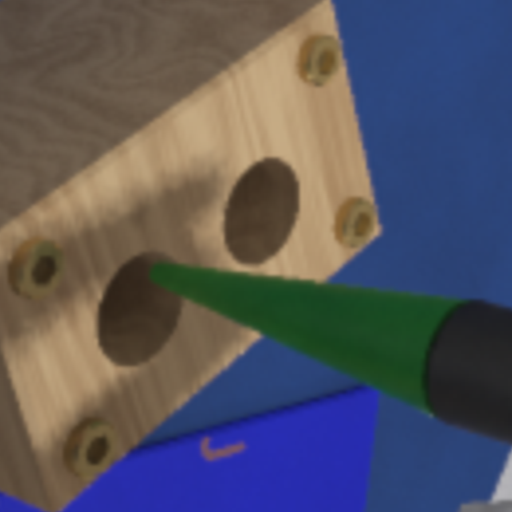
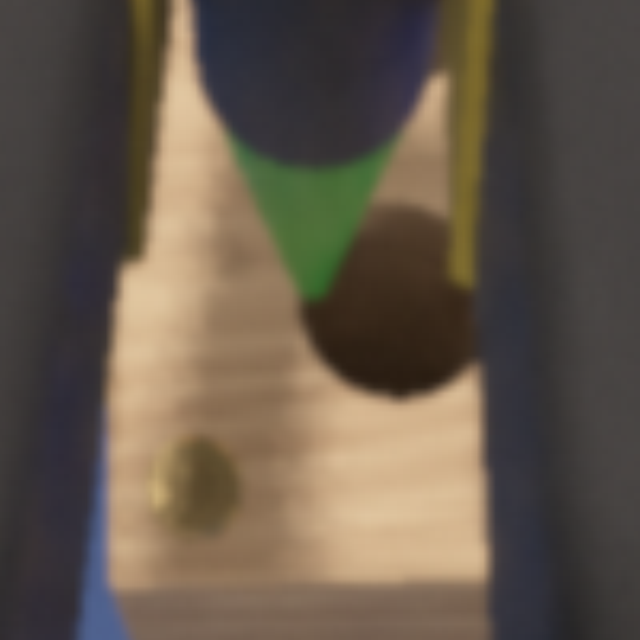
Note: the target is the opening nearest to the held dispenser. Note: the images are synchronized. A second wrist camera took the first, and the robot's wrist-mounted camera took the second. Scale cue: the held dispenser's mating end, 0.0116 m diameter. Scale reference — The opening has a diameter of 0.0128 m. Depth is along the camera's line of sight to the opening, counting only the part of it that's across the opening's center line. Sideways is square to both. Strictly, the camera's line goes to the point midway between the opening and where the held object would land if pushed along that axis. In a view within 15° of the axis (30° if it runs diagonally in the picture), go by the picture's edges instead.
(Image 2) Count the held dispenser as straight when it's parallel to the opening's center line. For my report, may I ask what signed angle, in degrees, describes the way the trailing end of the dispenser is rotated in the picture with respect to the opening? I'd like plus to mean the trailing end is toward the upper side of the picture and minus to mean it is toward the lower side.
+2°
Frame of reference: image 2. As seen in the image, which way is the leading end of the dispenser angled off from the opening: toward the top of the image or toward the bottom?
bottom
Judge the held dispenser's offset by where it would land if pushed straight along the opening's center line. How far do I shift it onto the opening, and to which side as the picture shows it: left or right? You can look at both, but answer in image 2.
5.6 mm to the right
